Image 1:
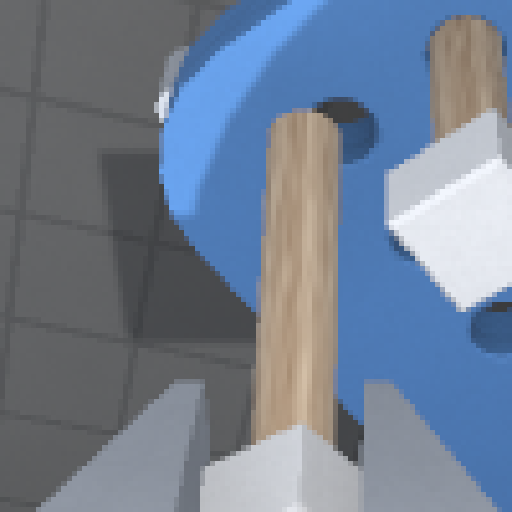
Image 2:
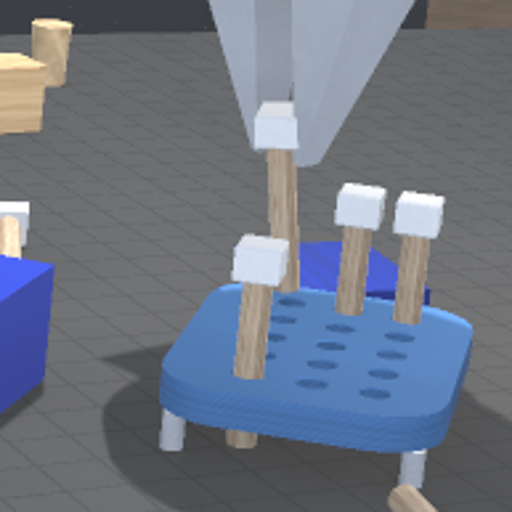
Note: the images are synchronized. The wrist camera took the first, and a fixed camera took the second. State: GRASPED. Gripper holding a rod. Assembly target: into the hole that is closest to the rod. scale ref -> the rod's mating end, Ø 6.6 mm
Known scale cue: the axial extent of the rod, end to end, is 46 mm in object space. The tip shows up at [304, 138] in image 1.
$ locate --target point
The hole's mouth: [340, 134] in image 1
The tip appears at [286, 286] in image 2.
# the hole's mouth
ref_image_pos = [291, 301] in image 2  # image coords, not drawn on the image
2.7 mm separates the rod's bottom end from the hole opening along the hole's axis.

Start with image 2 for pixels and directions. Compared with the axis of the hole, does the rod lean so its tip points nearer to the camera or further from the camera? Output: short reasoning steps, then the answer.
If it were straight, the rod would be seen about 73° from end-on
It's seen about 64° from end-on
Its tail end leans 73 - 64 = 9° nearer to the camera, so its tip points further from the camera
Final answer: further

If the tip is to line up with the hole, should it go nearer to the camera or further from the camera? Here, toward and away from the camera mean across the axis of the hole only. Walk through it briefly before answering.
Image 2: tip at [286, 286], hole at [291, 301]
Image 1: tip at [304, 138], hole at [340, 134]
Let g be the gap along the axis, d the offset away from image 2's camera, and s the offset to the right in image 2
s ≈ -1.5 mm
In image 2 it looks 3.4 mm out along the axis: 0.96 g + 0.3 d = 3.4
In image 1 it looks 0.5 mm out along the axis: 0.5 g - 0.59 d - 0.63 s = 0.5
Solving: g = 2.6 mm, d = 3.0 mm
Final answer: nearer

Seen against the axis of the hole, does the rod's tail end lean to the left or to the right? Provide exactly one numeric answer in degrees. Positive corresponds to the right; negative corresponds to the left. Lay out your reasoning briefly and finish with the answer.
Tip at [286, 286]
30 mm back along its center line: [281, 171]
If it were straight, that would be at [299, 166]
The difference has a component of 17.2 px to the left
At about 4.21 px/mm, that's 17.2 / 4.21 = 4.1 mm
Its tail end leans asin(4.1 / 30) = 8° that way, so its tip points to the right
Final answer: -8
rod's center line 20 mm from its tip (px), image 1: [298, 301]
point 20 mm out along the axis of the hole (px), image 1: [334, 256]
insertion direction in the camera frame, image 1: [-0.02, -0.68, 0.74]
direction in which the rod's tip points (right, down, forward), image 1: [-0.02, -0.81, 0.58]
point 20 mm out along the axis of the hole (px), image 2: [300, 221]
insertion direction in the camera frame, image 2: [-0.11, 0.98, 0.18]
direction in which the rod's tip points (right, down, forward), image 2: [0.03, 0.95, 0.32]
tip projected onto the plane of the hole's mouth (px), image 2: [285, 297]
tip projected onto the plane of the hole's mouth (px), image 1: [305, 123]
